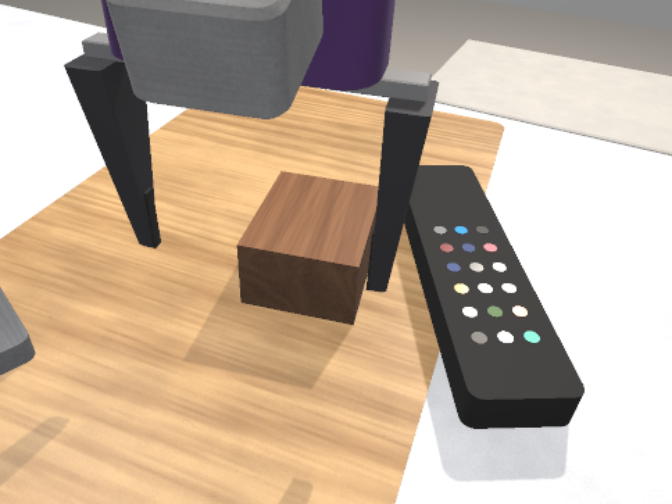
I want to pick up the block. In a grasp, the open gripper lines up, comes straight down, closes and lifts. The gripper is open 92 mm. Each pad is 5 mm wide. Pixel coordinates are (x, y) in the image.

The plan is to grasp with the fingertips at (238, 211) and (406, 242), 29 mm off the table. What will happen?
It's held firmly, and lifts cleanly.
